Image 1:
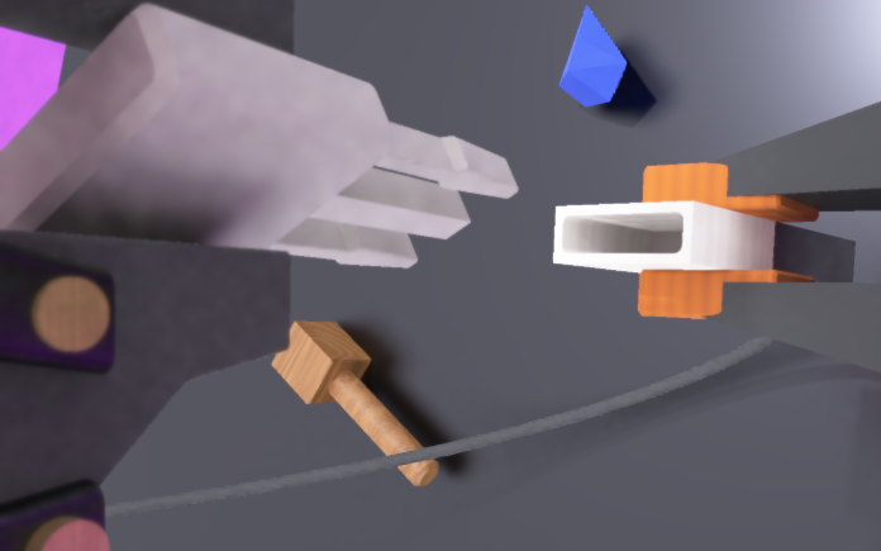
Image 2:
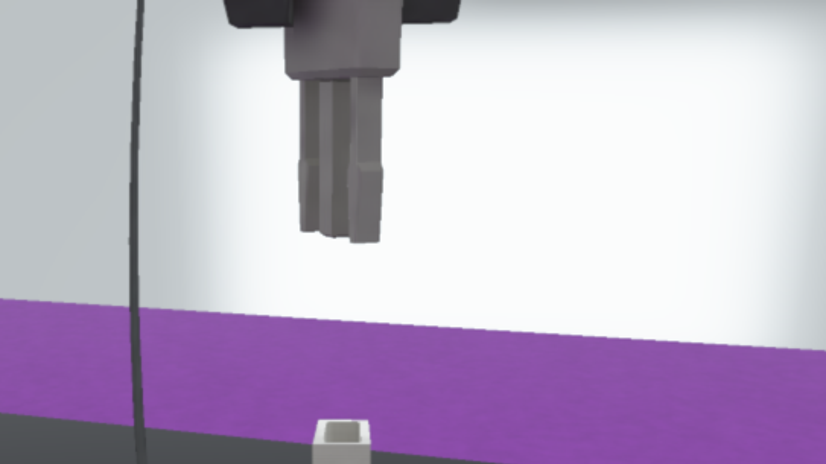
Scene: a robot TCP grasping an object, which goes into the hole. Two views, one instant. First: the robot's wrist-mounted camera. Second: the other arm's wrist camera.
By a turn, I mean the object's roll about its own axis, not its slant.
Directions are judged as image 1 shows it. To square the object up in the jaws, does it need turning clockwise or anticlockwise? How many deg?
clockwise, 30°

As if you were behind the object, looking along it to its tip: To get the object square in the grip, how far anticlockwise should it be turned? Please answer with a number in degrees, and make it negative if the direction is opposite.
-30

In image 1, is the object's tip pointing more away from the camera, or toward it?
away

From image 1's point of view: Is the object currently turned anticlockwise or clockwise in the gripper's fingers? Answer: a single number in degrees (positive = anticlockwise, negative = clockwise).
30
